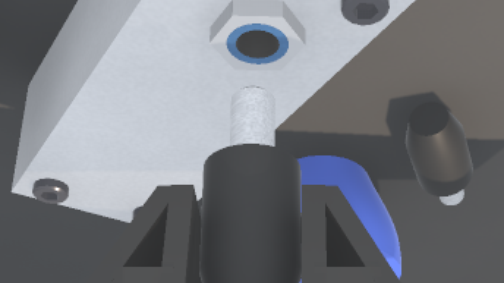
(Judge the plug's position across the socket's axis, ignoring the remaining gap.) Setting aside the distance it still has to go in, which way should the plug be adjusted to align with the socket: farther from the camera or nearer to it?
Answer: Farther
